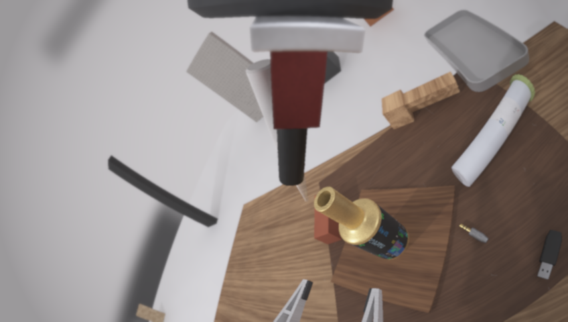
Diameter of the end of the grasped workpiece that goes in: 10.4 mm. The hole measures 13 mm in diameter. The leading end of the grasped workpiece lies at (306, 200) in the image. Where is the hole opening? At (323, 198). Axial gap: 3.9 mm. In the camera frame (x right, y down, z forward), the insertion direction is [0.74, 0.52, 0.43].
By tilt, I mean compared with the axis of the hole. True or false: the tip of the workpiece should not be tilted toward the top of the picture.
False

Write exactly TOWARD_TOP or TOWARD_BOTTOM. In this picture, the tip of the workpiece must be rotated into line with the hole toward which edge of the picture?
TOWARD_TOP

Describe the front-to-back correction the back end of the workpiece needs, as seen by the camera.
Leaning away from the camera

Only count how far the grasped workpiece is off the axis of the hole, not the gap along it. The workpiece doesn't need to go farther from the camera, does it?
No, it doesn't.

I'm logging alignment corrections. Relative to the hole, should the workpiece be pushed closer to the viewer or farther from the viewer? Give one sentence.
It should be pushed closer to the viewer.
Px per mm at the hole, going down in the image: 1.4
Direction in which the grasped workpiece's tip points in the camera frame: [0.25, 0.68, 0.69]
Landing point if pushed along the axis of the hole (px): (310, 202)
